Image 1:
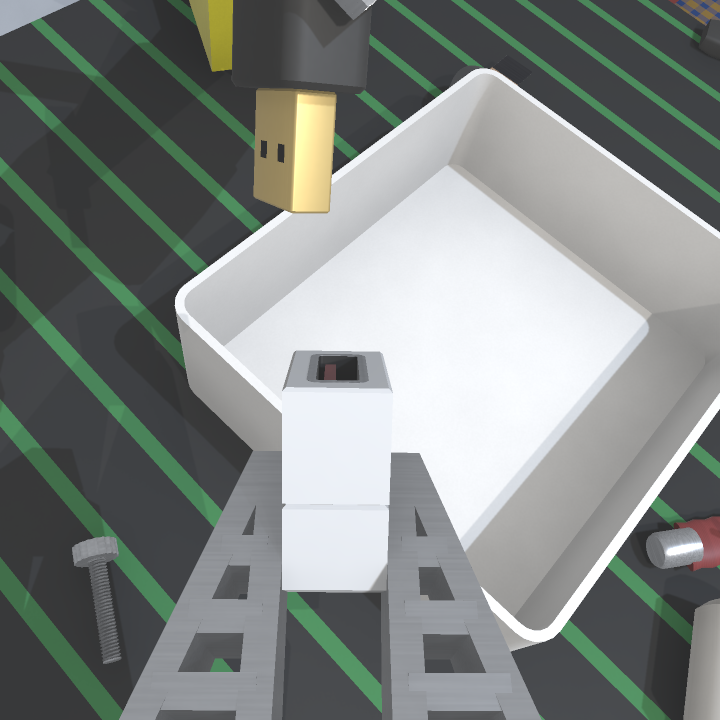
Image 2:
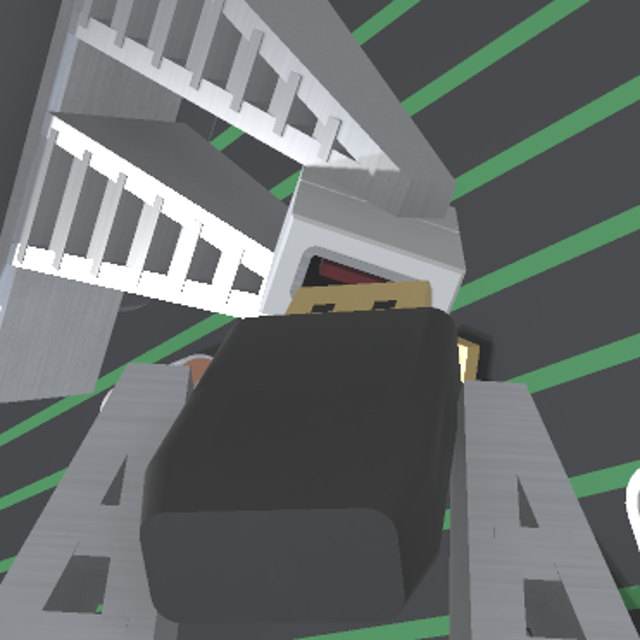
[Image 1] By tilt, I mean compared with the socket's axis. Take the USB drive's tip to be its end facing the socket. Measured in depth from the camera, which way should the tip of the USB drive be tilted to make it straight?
Toward the camera

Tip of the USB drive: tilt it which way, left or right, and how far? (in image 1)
3° to the right

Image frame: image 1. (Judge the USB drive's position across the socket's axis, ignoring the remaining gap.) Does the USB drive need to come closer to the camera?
No.

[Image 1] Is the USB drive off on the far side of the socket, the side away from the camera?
No

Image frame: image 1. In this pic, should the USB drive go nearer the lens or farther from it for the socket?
Farther

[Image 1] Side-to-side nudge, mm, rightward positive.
5.7 mm

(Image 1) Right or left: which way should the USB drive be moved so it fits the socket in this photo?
right

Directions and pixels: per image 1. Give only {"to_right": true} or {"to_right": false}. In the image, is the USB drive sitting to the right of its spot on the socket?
{"to_right": false}
